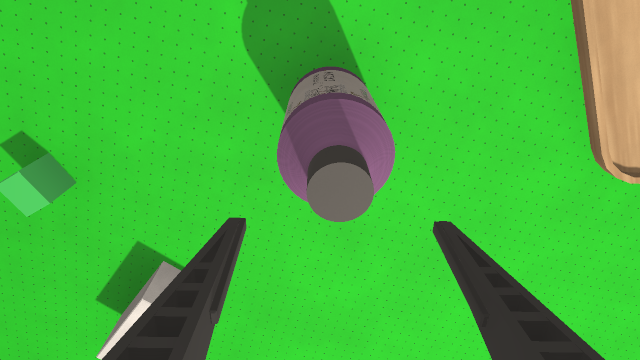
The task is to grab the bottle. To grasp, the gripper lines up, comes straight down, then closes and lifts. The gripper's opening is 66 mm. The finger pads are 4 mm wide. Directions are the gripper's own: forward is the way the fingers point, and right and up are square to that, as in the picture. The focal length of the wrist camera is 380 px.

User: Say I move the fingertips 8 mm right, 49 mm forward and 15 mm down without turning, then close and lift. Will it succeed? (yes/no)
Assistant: no

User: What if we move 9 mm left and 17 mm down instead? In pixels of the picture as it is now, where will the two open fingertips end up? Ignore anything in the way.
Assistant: (223, 262) and (400, 264)

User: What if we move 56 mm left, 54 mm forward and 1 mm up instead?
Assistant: (145, 158) and (285, 161)
